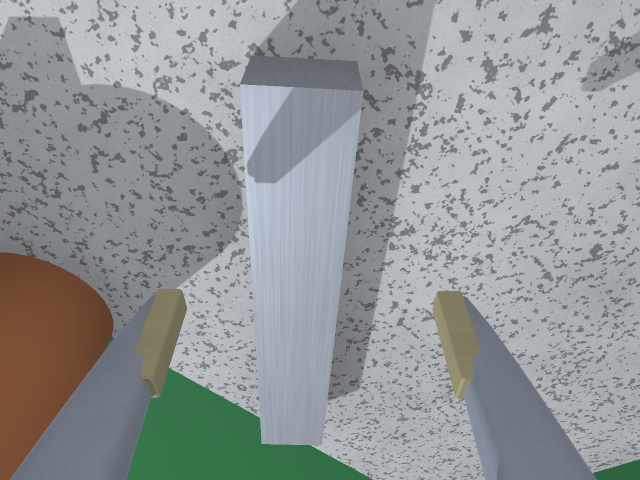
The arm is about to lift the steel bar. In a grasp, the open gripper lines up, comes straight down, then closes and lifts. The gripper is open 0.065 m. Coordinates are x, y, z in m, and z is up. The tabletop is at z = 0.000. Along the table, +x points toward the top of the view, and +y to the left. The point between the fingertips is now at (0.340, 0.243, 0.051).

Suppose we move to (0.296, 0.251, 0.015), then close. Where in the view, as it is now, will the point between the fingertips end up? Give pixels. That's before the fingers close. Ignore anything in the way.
(291, 310)

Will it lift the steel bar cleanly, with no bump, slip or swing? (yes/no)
yes

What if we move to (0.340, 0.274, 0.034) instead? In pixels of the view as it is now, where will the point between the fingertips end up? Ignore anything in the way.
(205, 256)

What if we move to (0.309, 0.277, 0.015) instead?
(220, 286)
